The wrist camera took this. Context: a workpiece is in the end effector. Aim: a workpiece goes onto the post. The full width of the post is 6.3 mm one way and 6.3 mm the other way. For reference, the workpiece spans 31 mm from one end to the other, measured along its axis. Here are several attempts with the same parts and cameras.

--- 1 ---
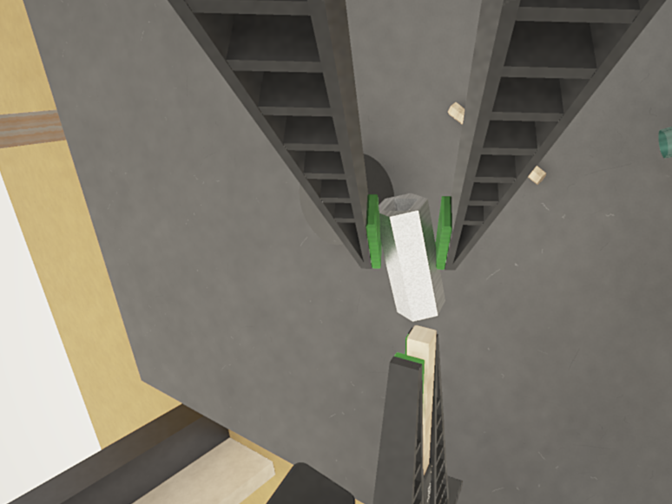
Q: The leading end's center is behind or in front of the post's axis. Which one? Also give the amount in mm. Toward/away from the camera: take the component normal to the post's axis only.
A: Behind, 4.5 mm

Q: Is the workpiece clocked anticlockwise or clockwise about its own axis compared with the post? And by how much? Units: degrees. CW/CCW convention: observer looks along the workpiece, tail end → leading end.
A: 0°

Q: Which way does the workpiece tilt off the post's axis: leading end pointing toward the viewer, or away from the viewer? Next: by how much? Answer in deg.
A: 0°
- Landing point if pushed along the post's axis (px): (421, 324)
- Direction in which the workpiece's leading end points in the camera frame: [0.17, 0.85, 0.50]
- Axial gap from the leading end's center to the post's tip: 5.9 mm

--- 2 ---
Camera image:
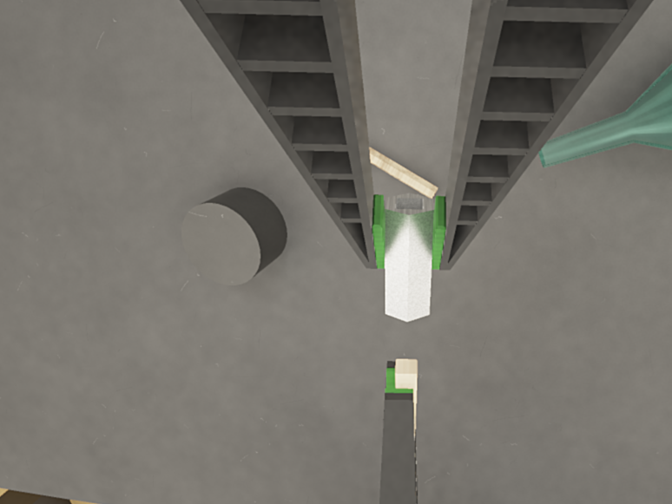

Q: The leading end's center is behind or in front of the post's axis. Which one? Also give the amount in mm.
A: 0.0 mm

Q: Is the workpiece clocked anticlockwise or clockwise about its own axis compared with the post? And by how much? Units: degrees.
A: 0°

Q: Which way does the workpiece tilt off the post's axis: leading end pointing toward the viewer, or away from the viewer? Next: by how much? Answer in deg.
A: 0°
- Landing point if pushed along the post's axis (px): (406, 366)
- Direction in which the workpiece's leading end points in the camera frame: [-0.02, 0.86, 0.51]
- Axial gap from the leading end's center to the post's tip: 21.2 mm

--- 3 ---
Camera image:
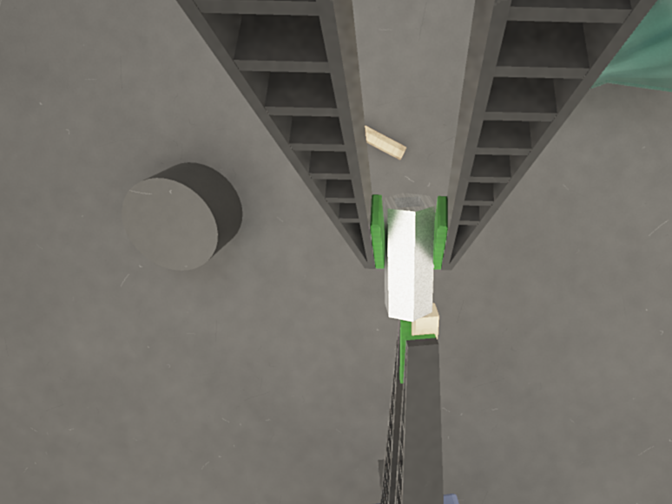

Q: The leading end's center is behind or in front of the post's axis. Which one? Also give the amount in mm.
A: 0.0 mm

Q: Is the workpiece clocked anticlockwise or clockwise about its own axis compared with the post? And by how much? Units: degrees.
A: Anticlockwise, 3°

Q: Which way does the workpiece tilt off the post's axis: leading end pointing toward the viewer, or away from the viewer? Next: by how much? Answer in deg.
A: Toward, 2°
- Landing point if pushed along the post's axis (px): (408, 309)
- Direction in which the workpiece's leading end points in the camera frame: [-0.01, 0.88, 0.47]
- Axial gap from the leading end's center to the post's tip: 0.4 mm

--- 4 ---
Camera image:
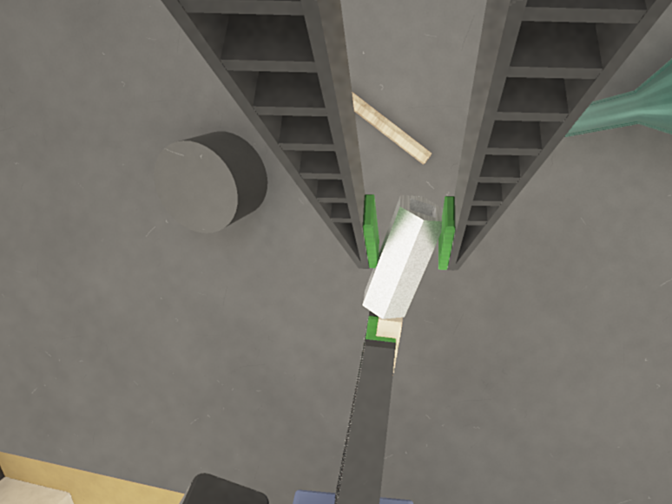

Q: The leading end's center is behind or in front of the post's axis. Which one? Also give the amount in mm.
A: In front, 0.2 mm

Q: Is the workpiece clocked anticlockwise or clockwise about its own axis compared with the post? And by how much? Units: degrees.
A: 0°

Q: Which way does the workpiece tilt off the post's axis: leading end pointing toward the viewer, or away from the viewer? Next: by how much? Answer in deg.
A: 0°
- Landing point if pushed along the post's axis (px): (382, 313)
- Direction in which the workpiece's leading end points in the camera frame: [-0.34, 0.80, 0.50]
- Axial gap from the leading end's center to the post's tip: 3.1 mm

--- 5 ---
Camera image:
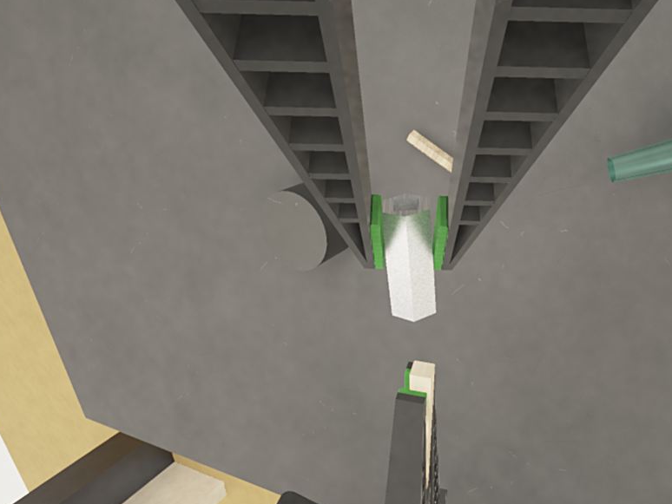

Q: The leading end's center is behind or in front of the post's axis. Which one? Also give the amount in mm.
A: Behind, 1.4 mm

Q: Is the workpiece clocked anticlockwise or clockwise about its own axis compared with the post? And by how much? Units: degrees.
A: Anticlockwise, 13°

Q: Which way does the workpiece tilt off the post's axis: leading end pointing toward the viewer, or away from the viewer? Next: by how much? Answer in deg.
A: Away, 1°
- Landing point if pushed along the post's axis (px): (412, 365)
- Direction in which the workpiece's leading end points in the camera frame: [0.07, 0.85, 0.52]
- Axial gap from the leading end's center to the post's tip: 21.2 mm

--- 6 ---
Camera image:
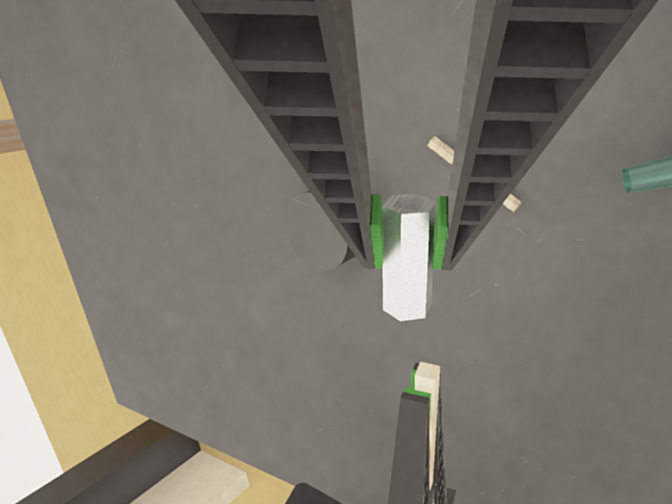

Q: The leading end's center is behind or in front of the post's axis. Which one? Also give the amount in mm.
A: In front, 3.1 mm

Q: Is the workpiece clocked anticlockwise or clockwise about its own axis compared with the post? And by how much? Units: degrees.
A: 0°

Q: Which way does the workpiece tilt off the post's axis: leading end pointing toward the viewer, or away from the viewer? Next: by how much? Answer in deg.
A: 0°
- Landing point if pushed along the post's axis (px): (406, 376)
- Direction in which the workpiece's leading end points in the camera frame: [-0.02, 0.86, 0.51]
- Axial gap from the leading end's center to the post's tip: 25.4 mm

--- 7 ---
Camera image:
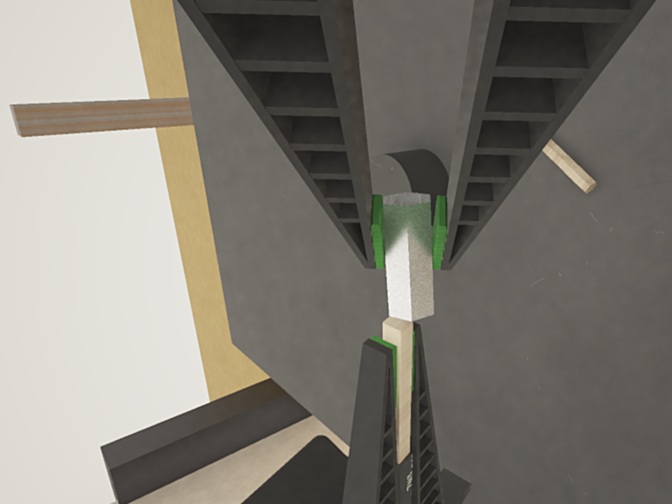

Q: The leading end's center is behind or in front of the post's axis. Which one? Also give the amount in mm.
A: In front, 2.3 mm

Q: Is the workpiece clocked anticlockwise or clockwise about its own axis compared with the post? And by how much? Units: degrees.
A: Anticlockwise, 34°

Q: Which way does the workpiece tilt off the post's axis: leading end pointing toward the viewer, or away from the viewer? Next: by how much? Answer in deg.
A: Toward, 8°
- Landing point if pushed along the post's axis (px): (411, 326)
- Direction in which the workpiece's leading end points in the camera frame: [0.04, 0.92, 0.38]
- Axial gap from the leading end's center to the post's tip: 5.5 mm

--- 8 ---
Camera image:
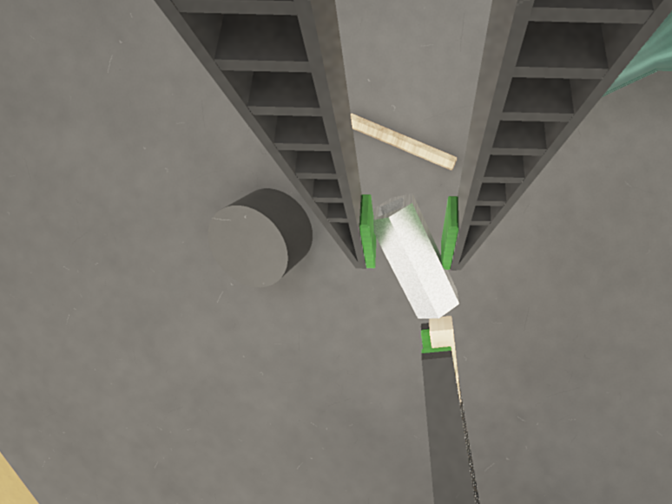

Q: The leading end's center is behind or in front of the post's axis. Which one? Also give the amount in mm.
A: Behind, 0.2 mm

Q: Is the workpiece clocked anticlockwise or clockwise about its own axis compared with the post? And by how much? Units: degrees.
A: 0°

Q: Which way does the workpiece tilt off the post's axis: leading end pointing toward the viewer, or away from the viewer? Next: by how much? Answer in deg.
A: Toward, 2°
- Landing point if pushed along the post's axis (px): (440, 323)
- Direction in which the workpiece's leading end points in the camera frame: [0.40, 0.81, 0.42]
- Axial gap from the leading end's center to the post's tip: 6.1 mm
